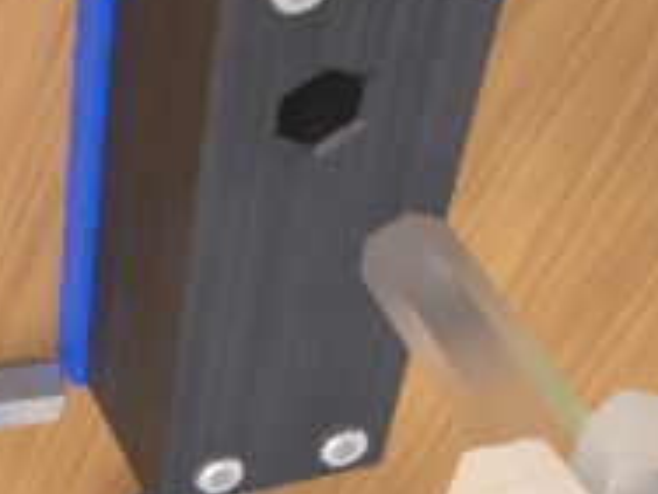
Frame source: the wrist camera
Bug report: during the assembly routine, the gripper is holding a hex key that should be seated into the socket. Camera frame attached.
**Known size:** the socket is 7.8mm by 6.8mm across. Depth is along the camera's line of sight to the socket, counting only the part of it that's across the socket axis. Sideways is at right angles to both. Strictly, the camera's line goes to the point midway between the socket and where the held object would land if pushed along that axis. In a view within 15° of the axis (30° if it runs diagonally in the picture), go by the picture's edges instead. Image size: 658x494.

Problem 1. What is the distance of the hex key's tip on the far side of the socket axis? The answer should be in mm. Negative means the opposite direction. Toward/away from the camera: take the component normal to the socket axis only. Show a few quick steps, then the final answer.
Tip at x=400, y=244, socket at x=324, y=113
Gap along the axis ≈ 9.4 mm
Pushed straight in, it lands at x=346, y=174
Its miss has a component of 62.9 px away from the camera
Scale that way ≈ 8.34 px/mm
Offset = 62.9 / 8.34 = 7.5 mm
=> 7.5

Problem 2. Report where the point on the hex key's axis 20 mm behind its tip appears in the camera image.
x=522, y=418

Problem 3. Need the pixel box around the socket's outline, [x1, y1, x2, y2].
[281, 73, 369, 150]
